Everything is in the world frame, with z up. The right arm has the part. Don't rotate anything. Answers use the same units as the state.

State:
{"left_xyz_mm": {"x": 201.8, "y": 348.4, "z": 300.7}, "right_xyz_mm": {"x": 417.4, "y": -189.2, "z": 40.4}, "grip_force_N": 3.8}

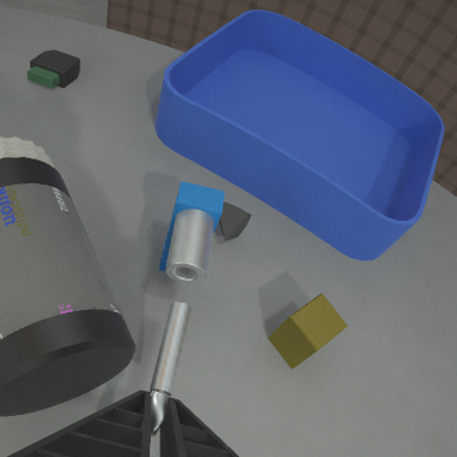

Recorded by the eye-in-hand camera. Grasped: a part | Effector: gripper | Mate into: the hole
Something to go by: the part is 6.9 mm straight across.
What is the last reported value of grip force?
3.8 N

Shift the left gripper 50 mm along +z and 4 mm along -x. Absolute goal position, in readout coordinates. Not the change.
{"x": 197.8, "y": 348.4, "z": 350.7}
